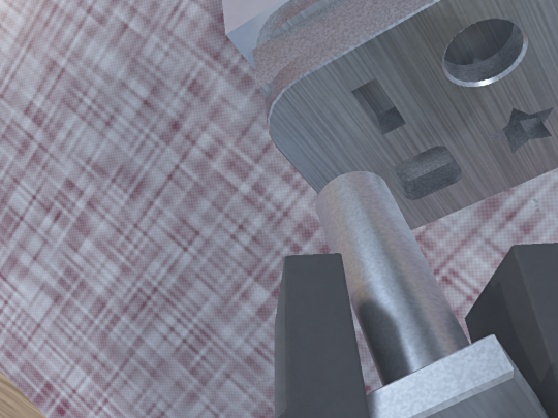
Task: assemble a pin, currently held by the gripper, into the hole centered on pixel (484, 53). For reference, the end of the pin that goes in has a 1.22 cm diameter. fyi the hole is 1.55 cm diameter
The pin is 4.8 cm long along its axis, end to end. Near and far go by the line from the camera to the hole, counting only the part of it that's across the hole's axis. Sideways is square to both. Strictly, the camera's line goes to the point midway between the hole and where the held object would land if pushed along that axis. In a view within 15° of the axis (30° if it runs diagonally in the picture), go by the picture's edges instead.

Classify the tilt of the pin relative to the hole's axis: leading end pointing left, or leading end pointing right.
Left

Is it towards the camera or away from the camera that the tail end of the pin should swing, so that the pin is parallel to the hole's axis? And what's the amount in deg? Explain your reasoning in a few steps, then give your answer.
If it were straight, the pin would be seen about 48° from end-on
It's seen about 42° from end-on
Its tail end leans 48 - 42 = 6° towards the camera, so its leading end points away from the camera
=> 6° away
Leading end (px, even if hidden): (349, 195)
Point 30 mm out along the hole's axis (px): (537, 155)
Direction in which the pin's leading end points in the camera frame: [-0.10, -0.63, 0.77]
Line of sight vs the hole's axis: 42°
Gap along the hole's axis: 38.1 mm
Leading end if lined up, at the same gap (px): (554, 188)
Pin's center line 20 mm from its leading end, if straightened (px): (373, 292)
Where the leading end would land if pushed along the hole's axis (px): (315, 59)
